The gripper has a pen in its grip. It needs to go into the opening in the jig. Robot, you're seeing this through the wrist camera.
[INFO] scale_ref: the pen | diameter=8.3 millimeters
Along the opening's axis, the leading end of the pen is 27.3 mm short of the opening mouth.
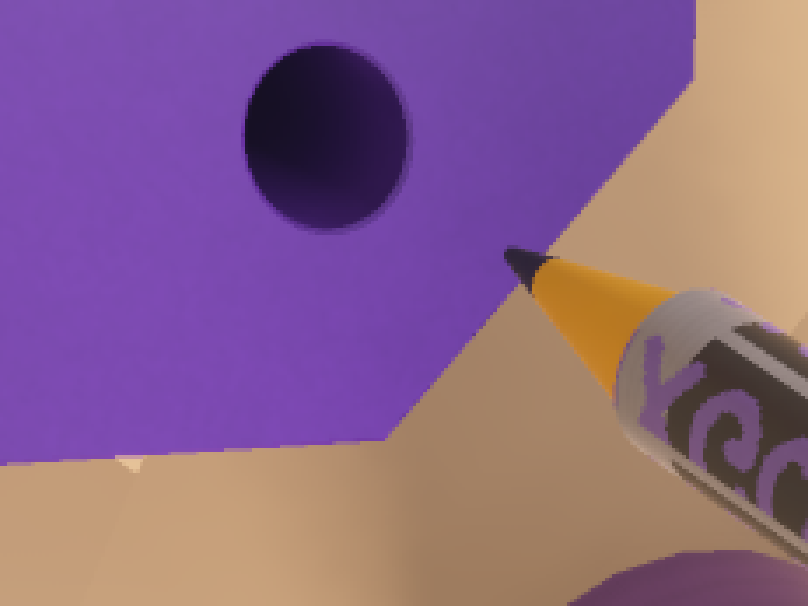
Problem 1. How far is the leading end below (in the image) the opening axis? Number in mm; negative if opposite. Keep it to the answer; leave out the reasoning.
+1.4

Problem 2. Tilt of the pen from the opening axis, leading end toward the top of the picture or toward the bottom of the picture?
up

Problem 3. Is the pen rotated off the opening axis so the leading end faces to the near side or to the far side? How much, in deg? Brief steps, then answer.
If it were straight, the pen would be seen about 31° from end-on
It's seen about 42° from end-on
Its back end leans 42 - 31 = 11° to the far side, so its leading end points to the near side
So: near side, 11°
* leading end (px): (510, 254)
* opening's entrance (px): (329, 139)
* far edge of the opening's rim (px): (403, 174)
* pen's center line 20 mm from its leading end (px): (765, 428)
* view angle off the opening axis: 27°
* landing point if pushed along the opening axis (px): (268, 139)
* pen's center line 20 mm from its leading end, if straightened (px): (727, 357)
